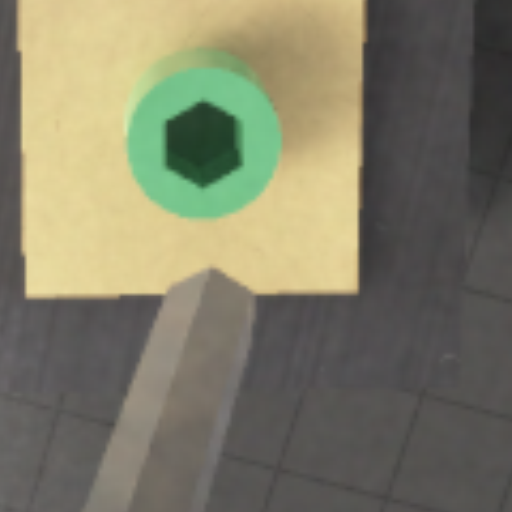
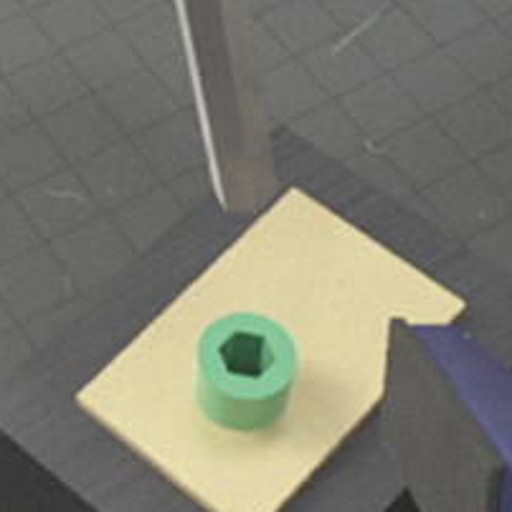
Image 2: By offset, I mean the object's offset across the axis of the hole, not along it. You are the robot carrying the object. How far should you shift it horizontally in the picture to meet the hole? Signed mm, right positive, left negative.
+3 mm
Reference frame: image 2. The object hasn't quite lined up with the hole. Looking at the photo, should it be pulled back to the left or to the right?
It should be pulled back to the right.
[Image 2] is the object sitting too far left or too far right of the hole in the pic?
too far left
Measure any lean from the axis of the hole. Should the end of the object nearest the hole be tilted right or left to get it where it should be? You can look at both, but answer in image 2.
left
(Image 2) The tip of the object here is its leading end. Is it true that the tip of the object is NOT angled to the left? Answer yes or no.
yes
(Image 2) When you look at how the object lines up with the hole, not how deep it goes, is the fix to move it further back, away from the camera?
Yes
